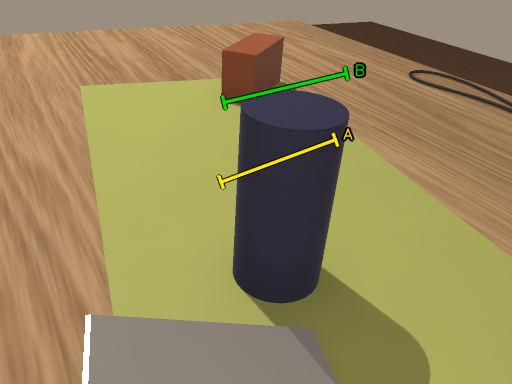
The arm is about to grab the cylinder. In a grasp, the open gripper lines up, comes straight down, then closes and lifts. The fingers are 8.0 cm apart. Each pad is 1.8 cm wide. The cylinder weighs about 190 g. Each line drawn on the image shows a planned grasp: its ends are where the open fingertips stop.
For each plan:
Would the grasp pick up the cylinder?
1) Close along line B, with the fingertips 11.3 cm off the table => No.
